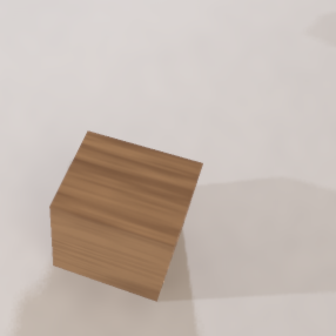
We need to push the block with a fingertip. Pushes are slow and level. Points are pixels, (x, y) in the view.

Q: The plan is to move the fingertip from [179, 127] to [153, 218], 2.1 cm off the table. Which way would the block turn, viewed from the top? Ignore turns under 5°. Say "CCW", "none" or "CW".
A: CW

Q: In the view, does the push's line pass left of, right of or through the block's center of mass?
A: Right of it

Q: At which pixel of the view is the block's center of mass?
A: [123, 217]

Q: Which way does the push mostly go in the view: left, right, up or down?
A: down
